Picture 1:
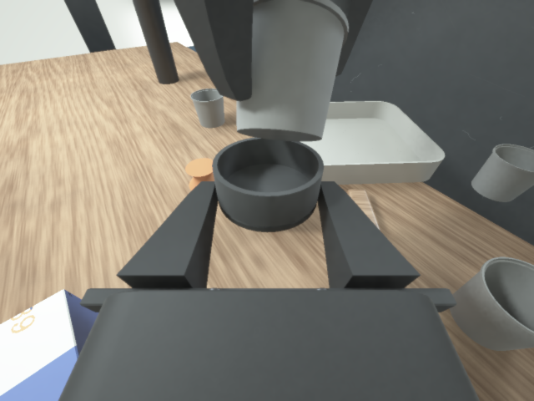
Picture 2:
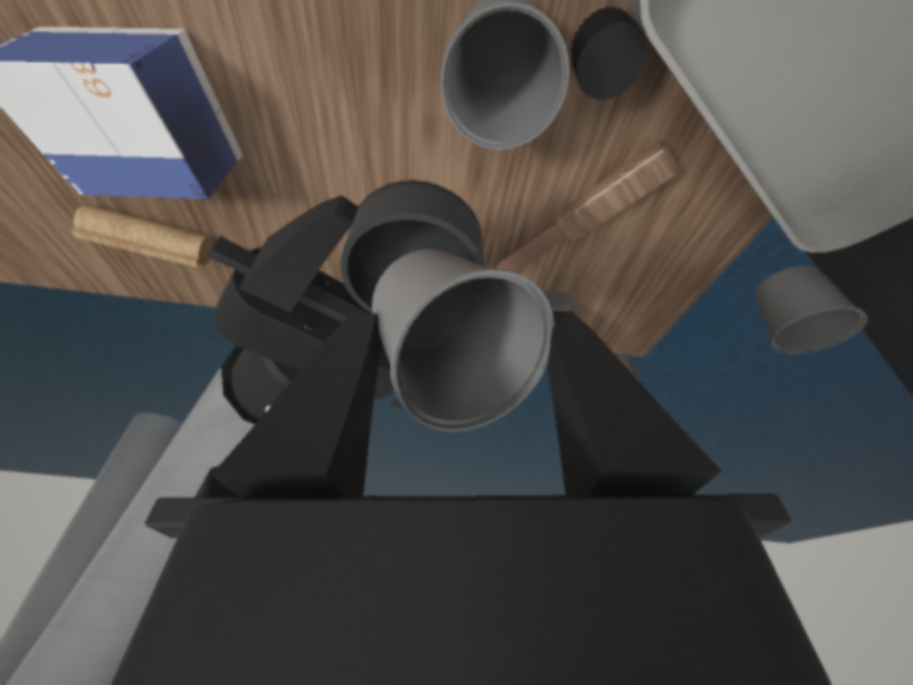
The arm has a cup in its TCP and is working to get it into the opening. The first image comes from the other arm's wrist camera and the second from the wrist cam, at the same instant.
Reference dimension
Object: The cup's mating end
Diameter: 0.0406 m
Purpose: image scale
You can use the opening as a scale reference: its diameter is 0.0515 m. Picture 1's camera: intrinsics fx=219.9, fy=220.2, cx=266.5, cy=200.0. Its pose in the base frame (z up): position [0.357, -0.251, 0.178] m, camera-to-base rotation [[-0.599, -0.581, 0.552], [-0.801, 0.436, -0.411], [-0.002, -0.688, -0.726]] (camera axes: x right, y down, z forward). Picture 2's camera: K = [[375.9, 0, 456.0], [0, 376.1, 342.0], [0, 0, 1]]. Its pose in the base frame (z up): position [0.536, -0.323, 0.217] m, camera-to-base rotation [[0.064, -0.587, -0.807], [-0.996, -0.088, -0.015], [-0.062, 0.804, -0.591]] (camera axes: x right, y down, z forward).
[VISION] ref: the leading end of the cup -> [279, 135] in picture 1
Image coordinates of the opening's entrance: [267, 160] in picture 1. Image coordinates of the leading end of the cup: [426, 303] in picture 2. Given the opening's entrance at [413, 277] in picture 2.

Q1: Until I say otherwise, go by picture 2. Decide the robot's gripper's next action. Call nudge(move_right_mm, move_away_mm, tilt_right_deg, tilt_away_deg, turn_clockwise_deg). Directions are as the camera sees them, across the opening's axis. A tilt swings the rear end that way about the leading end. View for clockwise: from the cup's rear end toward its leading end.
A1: nudge(-5.6, -1.0, -21, 25, 0)
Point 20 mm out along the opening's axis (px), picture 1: [268, 122]
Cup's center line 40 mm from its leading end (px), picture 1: [288, 44]
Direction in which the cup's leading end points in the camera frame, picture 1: [-0.09, 0.98, 0.17]
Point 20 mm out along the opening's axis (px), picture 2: [409, 314]
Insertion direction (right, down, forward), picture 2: [0.00, -0.76, 0.64]
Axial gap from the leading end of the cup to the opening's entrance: 12.4 mm
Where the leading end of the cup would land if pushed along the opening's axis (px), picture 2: [427, 281]
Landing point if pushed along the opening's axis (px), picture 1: [278, 158]
